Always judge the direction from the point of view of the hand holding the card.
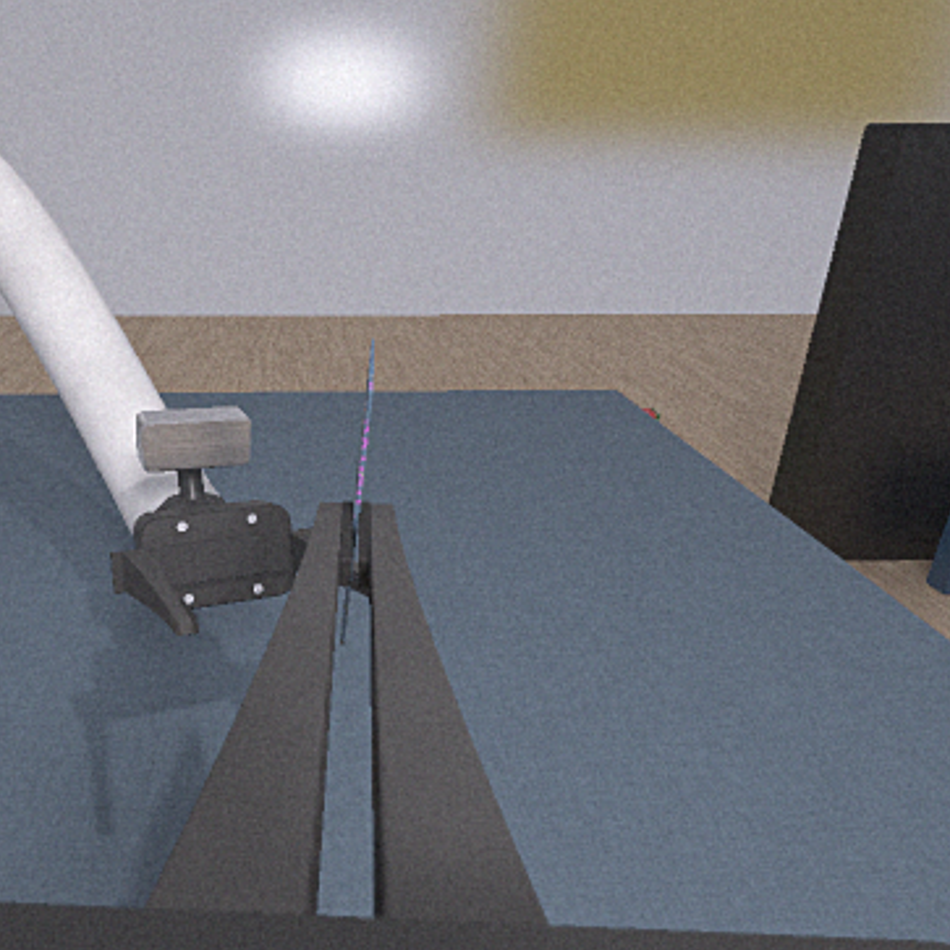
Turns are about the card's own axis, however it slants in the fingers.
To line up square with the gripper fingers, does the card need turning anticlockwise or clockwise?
anticlockwise
